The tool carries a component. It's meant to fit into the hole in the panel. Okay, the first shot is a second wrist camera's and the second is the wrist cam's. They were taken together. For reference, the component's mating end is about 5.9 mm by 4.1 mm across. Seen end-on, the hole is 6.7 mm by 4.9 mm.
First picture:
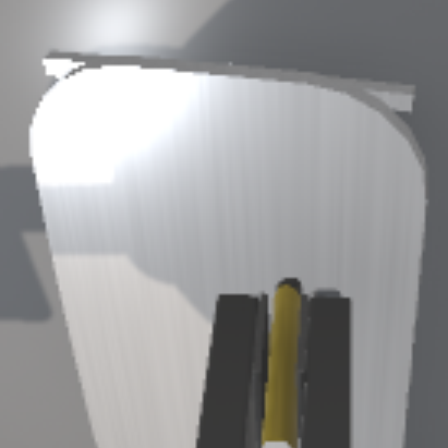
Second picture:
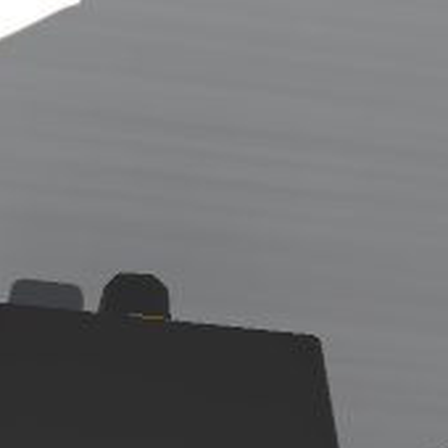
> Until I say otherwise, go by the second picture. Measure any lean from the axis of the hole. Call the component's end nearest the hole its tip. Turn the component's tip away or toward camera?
away

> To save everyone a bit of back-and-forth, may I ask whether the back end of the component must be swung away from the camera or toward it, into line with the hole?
Toward

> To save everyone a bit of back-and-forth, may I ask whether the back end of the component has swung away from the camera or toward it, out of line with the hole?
Away

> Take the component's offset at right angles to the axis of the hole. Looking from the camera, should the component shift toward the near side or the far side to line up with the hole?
Far side

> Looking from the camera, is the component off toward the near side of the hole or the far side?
Near side

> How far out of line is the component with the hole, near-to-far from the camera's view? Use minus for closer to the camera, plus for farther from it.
-4.7 mm

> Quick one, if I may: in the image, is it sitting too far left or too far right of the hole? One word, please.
right

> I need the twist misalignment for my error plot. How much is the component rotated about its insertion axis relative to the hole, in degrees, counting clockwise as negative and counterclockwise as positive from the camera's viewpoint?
4°

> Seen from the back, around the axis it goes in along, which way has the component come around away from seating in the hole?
Counterclockwise
